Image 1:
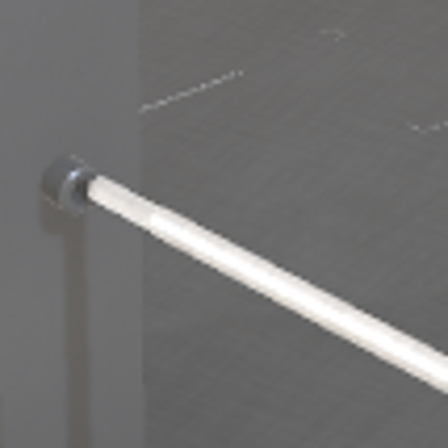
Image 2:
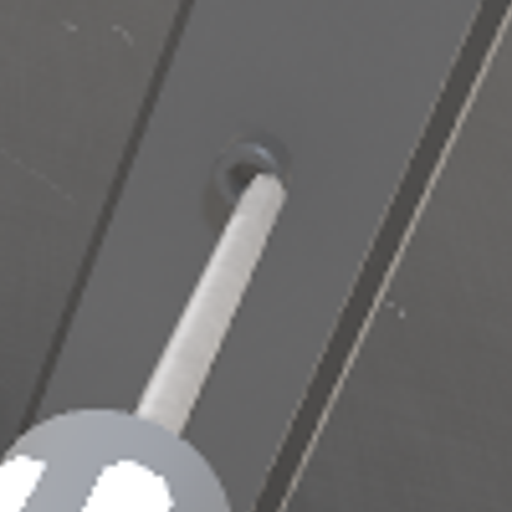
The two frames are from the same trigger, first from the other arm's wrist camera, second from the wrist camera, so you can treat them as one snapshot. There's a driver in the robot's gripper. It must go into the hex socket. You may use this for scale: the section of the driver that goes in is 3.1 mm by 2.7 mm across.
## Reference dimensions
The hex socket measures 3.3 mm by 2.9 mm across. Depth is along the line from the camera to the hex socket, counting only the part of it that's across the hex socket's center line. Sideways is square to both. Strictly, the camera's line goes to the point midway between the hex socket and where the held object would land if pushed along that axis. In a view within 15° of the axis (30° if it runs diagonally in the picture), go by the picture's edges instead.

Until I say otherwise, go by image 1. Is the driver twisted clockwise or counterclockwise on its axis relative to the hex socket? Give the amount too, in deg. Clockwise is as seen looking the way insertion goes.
Unclear from this view: somewhere between 10° counterclockwise and 42° counterclockwise. A closer look or another angle would help.
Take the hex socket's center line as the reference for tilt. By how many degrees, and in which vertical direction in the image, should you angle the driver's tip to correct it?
3° up
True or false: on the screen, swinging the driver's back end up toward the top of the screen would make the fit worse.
True
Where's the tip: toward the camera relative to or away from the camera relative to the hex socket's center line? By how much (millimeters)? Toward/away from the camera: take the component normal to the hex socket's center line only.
away, 1.3 mm
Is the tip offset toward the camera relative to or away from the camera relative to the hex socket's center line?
away
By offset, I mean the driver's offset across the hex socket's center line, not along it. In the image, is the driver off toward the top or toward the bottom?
Top
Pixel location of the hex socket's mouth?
(82, 192)
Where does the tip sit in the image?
(97, 188)
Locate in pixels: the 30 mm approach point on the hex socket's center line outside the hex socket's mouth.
(266, 311)
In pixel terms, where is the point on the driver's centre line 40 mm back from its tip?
(368, 332)
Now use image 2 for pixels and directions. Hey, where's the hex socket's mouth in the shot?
(246, 180)
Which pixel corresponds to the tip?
(266, 191)
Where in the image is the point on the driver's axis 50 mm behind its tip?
(139, 463)
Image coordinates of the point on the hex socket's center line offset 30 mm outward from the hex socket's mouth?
(146, 322)
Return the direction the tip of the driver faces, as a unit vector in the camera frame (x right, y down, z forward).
[0.10, -0.51, 0.86]
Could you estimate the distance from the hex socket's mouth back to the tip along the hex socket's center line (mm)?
0.2 mm
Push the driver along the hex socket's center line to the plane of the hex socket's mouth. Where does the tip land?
(266, 190)
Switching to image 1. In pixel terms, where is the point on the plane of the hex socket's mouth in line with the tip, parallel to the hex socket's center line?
(95, 187)
